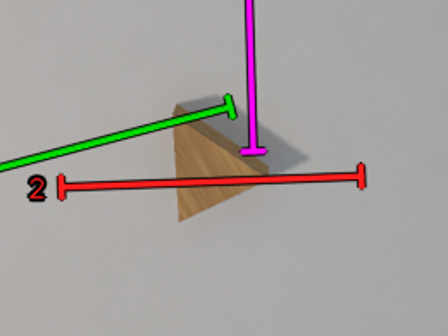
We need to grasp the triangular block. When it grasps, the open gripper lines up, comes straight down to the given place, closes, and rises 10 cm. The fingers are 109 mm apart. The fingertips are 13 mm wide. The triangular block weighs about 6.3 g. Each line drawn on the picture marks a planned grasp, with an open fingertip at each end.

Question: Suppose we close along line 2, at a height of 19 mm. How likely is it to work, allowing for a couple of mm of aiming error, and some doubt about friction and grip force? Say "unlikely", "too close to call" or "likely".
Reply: unlikely
